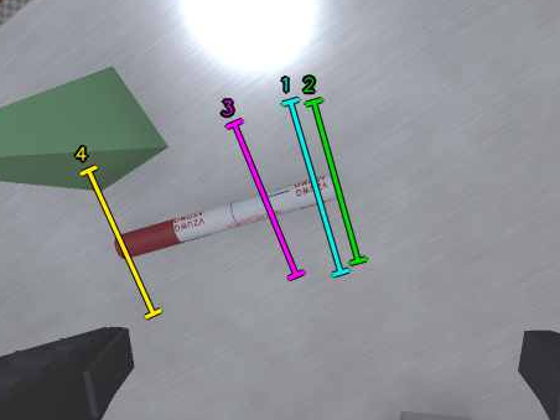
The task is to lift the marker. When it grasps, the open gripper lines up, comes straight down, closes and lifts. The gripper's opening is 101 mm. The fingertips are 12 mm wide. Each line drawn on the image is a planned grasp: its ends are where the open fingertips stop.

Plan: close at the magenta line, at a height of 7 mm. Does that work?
Yes.
